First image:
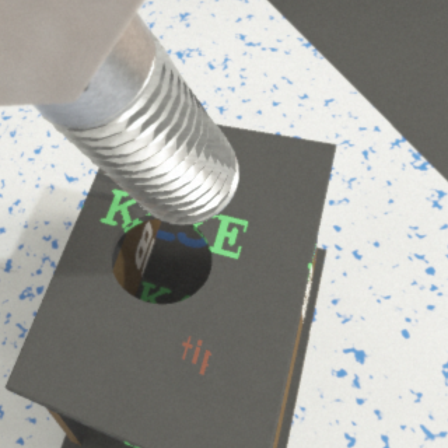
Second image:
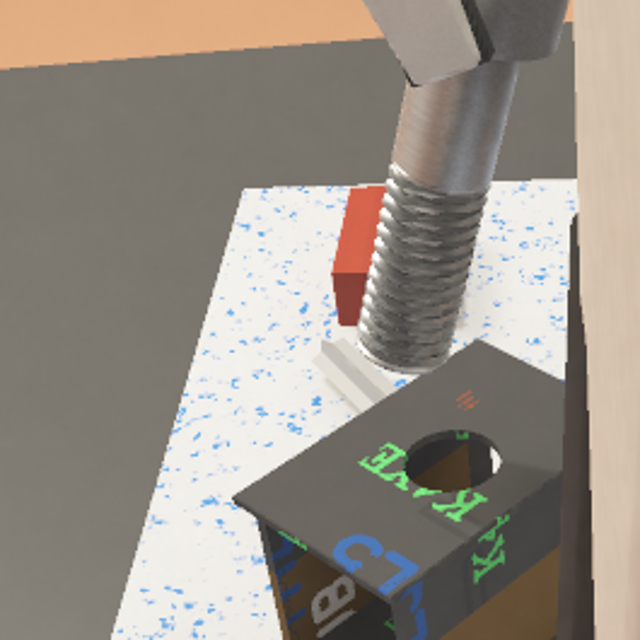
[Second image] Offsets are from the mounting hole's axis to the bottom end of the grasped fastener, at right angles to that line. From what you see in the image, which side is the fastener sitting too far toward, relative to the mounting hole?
The left
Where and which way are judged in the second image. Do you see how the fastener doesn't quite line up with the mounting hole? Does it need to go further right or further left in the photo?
It needs to go further right.
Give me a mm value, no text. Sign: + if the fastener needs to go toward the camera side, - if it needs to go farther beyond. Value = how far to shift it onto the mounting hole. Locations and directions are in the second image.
2.7
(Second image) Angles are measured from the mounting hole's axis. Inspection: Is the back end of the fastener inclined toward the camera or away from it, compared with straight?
The back end is inclined 2° away from the camera.
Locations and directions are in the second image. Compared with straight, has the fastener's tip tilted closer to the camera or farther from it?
Closer to the camera.
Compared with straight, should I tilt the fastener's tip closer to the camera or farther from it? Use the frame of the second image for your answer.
Farther from the camera.
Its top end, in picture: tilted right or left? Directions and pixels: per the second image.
right
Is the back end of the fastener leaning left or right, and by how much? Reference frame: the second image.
Right, 17°
